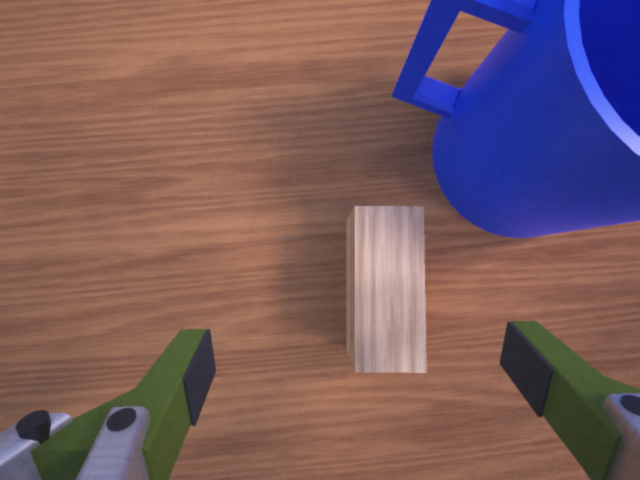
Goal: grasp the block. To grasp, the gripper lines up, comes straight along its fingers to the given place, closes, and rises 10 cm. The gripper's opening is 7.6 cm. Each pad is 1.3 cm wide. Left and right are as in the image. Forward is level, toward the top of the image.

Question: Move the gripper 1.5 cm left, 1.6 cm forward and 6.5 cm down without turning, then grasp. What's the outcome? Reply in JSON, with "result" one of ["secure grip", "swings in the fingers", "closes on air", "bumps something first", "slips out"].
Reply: {"result": "bumps something first"}

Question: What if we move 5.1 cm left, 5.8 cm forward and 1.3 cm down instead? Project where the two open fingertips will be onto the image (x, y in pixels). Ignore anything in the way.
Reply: (65, 151) and (309, 146)

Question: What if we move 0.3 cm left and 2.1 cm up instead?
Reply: (170, 372) and (542, 362)
